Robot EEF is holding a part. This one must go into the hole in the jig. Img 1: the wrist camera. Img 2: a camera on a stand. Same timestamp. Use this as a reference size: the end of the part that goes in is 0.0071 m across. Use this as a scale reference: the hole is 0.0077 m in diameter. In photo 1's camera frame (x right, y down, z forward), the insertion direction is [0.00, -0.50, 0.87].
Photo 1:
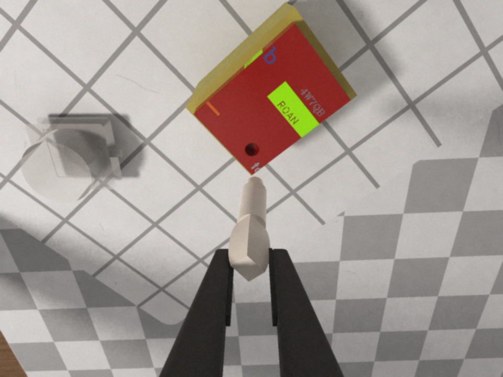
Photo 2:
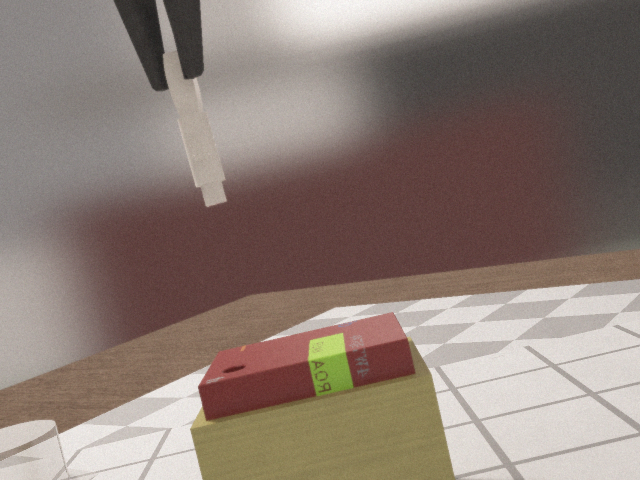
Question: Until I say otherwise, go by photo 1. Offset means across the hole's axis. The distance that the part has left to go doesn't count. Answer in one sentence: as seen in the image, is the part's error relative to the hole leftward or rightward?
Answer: Its error is rightward.

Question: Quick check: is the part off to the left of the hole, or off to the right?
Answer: It's off to the right.

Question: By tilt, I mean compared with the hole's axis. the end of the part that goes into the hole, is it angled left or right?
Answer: right

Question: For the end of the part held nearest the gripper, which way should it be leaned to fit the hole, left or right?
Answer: right

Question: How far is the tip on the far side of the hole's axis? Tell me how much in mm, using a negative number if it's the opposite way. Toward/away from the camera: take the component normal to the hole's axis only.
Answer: -8.4

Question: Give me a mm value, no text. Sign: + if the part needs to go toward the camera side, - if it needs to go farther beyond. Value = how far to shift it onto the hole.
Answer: -8.4
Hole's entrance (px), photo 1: (252, 149)
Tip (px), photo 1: (254, 183)
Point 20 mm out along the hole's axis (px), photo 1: (252, 165)
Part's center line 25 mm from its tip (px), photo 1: (252, 217)
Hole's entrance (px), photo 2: (234, 368)
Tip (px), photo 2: (216, 203)
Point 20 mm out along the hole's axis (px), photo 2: (220, 310)
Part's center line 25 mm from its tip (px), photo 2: (196, 131)
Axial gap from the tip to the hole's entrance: 54.3 mm
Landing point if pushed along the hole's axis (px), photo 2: (254, 360)
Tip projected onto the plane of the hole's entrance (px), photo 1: (254, 135)
